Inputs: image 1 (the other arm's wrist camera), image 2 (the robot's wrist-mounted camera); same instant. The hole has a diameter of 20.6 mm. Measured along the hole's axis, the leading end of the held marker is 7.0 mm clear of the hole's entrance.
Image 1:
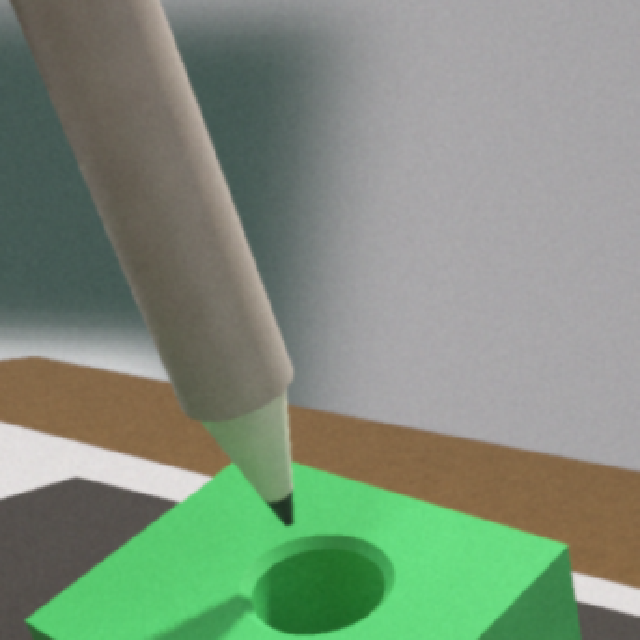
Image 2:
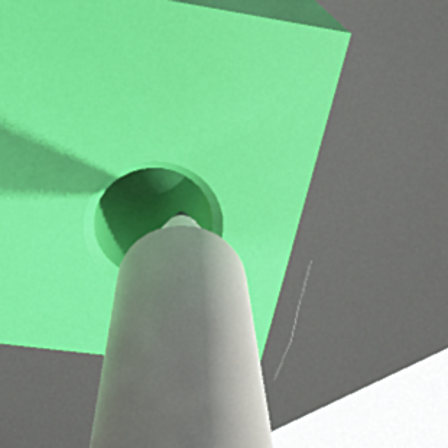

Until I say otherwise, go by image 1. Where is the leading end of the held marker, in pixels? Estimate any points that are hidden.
(288, 523)
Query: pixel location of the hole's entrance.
(314, 581)
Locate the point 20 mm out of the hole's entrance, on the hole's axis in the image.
(285, 475)
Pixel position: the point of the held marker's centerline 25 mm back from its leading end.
(238, 393)
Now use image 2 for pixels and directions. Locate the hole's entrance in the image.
(153, 228)
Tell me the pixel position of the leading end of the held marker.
(181, 216)
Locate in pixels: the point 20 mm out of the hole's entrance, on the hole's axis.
(159, 284)
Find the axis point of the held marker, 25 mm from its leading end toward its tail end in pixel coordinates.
(181, 283)
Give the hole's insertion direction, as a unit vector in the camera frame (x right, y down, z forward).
[-0.07, -0.55, 0.83]
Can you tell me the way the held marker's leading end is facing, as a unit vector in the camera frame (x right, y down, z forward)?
[0.00, -0.51, 0.86]
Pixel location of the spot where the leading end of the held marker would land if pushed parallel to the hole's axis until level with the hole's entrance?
(178, 199)
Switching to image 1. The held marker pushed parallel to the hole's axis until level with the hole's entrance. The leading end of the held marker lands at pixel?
(298, 558)
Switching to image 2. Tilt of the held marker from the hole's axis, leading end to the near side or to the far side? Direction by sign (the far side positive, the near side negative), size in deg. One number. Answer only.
+3.5
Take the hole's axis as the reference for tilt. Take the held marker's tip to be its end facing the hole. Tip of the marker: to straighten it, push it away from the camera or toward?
Toward
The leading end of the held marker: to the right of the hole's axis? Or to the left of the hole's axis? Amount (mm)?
4.8 mm right
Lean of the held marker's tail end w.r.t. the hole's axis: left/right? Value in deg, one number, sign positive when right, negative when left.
-3.6
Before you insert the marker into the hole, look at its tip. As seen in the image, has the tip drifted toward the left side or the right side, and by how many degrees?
The right side, 3.6 degrees
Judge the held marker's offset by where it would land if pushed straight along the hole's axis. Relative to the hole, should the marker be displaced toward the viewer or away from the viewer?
Away from the viewer
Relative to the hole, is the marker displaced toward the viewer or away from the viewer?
Toward the viewer
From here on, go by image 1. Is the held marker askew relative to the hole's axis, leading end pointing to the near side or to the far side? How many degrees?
1.2 degrees to the far side
